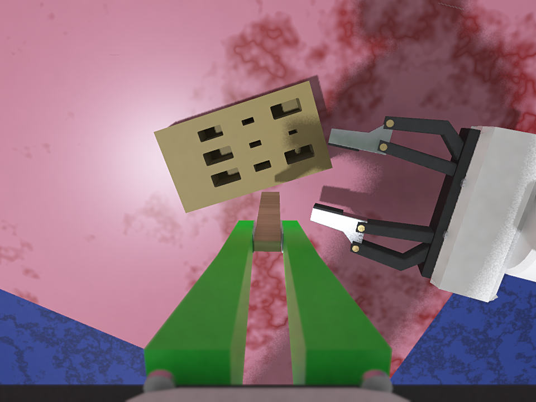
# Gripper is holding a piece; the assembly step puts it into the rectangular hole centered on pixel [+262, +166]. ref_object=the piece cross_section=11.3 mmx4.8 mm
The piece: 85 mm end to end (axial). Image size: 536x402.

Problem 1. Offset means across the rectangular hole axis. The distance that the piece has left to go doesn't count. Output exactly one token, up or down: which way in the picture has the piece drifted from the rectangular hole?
down
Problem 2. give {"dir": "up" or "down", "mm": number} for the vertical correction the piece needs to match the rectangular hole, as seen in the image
{"dir": "up", "mm": 13.5}
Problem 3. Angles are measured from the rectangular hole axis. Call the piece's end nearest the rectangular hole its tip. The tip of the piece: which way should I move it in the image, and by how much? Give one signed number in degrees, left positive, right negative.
2°
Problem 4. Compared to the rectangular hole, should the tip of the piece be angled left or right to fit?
Left.
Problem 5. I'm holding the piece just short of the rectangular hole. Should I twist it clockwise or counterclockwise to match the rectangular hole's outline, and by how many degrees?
Counterclockwise, 18 degrees.
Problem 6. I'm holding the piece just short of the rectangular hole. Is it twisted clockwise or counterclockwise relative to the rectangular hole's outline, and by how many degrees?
Clockwise, 18 degrees.
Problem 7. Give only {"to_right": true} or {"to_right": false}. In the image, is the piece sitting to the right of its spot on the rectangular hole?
{"to_right": true}
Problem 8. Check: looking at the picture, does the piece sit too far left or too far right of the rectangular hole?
Too far right
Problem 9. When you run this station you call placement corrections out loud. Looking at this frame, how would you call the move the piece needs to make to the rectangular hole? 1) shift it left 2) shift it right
1
